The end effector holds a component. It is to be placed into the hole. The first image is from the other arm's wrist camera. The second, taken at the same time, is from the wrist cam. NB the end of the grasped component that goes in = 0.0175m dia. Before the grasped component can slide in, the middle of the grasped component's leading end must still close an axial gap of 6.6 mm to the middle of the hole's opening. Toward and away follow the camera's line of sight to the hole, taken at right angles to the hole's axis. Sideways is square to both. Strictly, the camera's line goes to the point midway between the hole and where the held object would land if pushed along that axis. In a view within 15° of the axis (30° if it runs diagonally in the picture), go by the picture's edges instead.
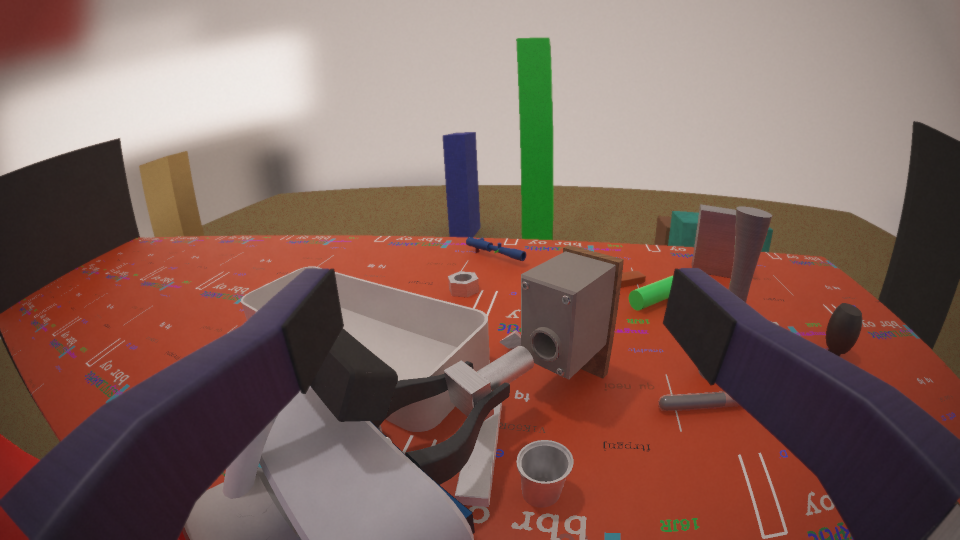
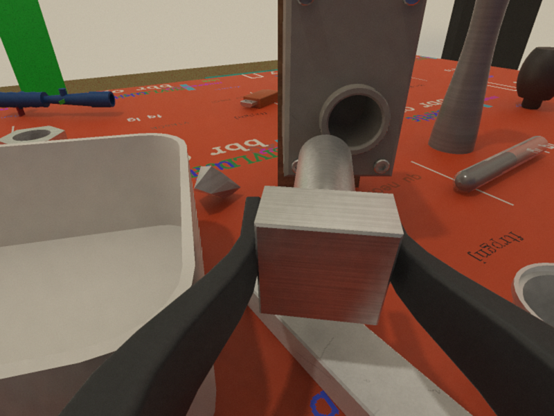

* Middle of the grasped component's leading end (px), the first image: [524, 357]
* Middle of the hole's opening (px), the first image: [543, 346]
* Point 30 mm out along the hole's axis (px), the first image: [513, 368]
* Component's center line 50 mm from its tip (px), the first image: [463, 396]
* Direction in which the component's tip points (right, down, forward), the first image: [0.78, -0.35, 0.52]
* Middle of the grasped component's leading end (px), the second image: [324, 159]
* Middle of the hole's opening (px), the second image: [355, 123]
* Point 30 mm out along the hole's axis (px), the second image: [378, 159]
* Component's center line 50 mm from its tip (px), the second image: [321, 270]
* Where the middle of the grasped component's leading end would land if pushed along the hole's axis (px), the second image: [322, 151]
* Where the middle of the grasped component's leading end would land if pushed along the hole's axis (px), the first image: [530, 352]

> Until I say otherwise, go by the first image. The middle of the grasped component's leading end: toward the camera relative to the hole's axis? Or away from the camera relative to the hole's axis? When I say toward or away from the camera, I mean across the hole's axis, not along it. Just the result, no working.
Away

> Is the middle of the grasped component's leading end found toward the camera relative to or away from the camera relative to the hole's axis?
Away

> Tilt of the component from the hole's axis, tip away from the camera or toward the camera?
Toward
